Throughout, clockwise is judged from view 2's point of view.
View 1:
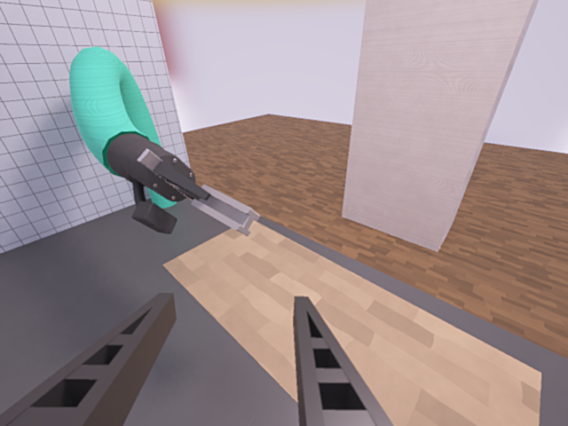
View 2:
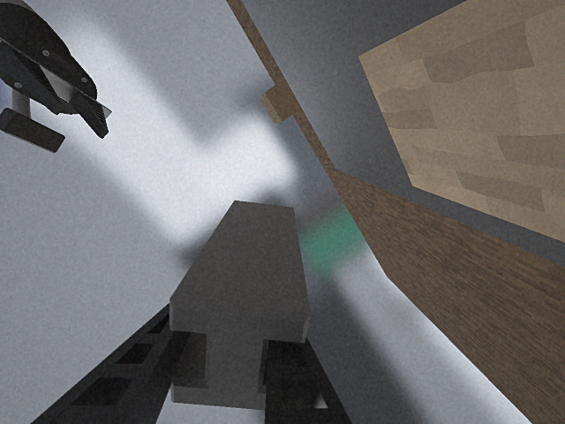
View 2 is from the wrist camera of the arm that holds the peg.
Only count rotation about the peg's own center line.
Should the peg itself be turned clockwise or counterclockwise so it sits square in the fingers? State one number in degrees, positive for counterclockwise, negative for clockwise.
+5

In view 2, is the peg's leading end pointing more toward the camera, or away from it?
away
